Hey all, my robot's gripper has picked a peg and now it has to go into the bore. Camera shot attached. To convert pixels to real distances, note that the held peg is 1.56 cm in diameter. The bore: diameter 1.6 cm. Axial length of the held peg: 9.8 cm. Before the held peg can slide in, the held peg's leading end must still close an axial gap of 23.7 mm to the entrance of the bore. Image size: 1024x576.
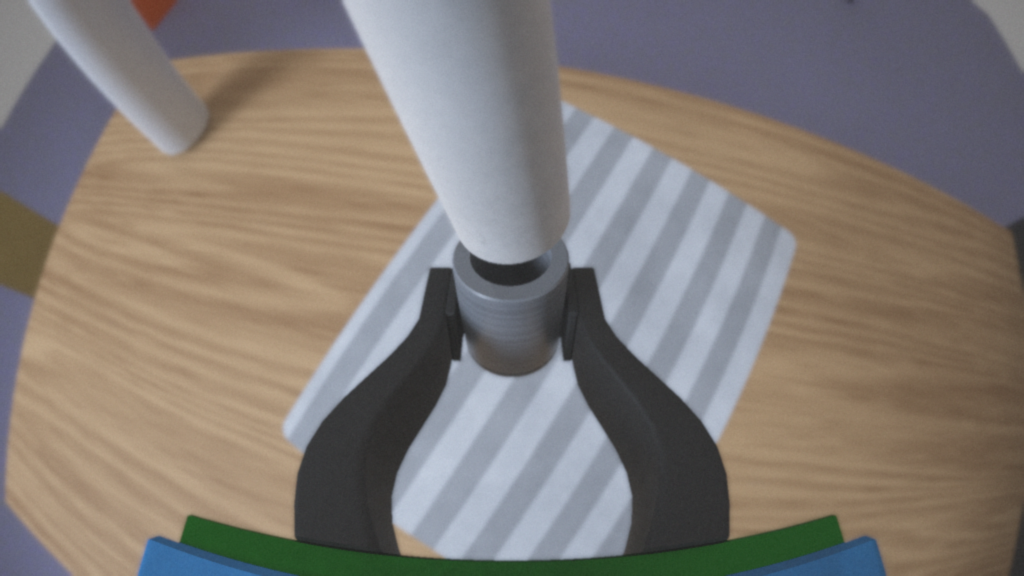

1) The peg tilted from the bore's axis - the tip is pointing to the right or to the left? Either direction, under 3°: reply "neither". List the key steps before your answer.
Tip at (511, 211)
20 mm back along its center line: (480, 99)
If it were straight, that would be at (509, 70)
The difference has a component of 28.6 px to the left
At about 9.9 px/mm, that's 28.6 / 9.9 = 2.9 mm
Its tail end leans asin(2.9 / 20) = 8° that way, so its tip points to the right
So: Right

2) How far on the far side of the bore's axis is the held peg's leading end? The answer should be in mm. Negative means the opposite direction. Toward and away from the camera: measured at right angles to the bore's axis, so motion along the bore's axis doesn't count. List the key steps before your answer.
Tip at (511, 211), bore at (510, 254)
Gap along the axis ≈ 23.7 mm
Pushed straight in, it lands at (513, 317)
Its miss has a component of 62.4 px nearer to the camera
Scale that way ≈ 4.16 px/mm
Offset = 62.4 / 4.16 = 15.0 mm
So: -15.0

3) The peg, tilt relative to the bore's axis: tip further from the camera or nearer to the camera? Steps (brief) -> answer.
If it were straight, the peg would be seen about 50° from end-on
It's seen about 35° from end-on
Its tail end leans 50 - 35 = 15° nearer to the camera, so its tip points further from the camera
So: Further

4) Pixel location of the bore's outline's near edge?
(511, 286)

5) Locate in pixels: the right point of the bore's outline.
(551, 254)

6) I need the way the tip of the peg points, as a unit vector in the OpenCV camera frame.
[0.15, 0.41, 0.90]
